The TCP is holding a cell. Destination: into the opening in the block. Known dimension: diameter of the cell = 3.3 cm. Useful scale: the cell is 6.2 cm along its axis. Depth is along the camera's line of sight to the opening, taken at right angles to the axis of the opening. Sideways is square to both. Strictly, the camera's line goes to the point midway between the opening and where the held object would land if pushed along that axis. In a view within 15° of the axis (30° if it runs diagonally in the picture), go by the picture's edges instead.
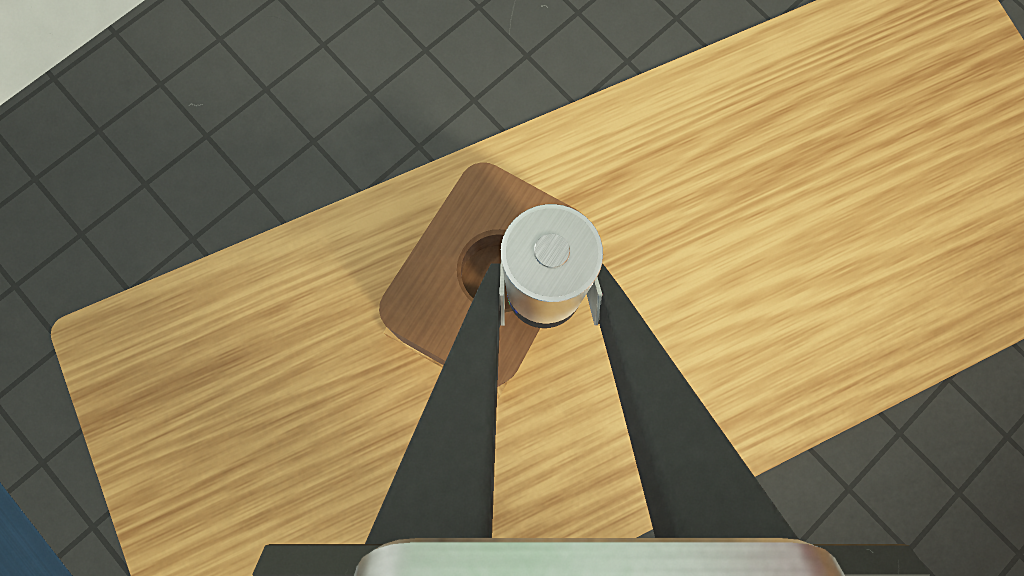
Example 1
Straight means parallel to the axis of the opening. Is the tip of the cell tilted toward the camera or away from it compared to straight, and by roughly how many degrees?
Away from the camera, 4.0°
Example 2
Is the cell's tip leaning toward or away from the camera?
It's leaning away from the camera.
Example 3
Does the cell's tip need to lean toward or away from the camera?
It needs to lean toward the camera.
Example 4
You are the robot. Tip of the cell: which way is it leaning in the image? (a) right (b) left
a
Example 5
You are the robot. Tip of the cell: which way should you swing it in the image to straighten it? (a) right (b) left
b
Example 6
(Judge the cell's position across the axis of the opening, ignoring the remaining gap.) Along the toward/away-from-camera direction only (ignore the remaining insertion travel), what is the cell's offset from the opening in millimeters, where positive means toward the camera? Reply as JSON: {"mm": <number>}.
{"mm": 2.0}
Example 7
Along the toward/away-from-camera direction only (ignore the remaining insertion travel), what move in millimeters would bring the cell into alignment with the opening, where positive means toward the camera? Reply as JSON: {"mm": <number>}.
{"mm": -2.0}
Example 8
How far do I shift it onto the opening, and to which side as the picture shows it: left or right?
22.0 mm to the left
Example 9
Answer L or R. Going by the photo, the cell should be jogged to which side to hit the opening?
L
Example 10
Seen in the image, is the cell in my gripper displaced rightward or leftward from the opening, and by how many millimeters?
Rightward, 22.0 mm
